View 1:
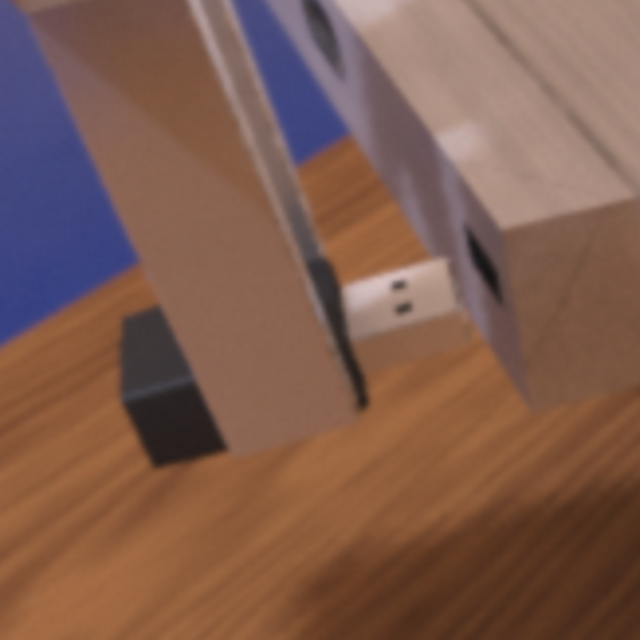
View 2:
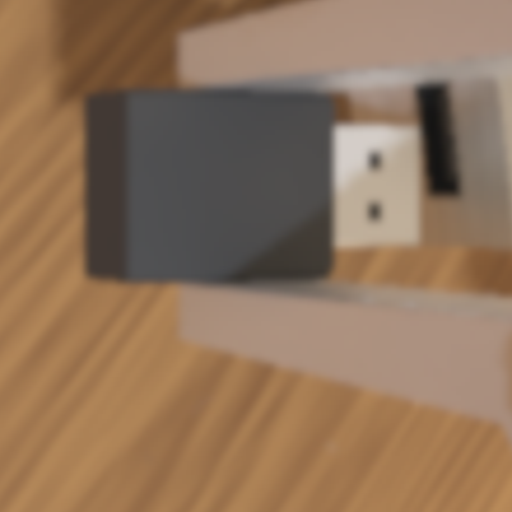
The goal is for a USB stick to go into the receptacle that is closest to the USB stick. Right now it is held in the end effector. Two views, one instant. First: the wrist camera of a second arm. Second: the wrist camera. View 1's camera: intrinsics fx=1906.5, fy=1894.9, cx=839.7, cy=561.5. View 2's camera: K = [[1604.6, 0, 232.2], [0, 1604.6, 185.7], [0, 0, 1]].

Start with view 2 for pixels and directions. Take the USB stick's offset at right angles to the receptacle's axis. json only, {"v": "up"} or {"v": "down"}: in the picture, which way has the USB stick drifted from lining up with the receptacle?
{"v": "down"}
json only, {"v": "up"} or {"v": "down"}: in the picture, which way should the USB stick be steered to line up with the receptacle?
{"v": "up"}
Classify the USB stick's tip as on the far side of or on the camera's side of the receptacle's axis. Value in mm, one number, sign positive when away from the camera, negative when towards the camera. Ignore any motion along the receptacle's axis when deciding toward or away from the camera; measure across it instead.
1.5
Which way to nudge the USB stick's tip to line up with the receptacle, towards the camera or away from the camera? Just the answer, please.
towards
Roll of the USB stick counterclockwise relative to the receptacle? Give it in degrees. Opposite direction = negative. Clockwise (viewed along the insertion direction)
0
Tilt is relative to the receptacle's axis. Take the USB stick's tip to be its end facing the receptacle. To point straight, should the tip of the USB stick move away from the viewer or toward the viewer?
away
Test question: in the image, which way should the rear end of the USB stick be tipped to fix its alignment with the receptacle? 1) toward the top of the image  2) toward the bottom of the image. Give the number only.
2
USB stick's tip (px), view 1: (459, 299)
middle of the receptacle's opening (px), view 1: (483, 265)
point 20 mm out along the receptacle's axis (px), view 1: (300, 310)
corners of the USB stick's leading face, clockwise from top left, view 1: (447, 255), (459, 290), (473, 344), (460, 308)
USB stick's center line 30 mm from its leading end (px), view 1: (181, 379)
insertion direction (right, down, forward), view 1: [0.90, -0.29, 0.31]
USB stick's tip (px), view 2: (408, 186)
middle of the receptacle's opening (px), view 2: (437, 137)
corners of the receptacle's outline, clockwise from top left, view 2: (412, 78), (447, 75), (462, 198), (427, 198)
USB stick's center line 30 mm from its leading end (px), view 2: (148, 186)
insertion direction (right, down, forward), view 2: [0.79, -0.16, 0.60]
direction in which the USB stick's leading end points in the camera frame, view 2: [0.87, 0.00, 0.50]
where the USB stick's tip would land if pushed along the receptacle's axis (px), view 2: (436, 179)
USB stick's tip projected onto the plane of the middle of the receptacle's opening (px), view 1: (496, 290)
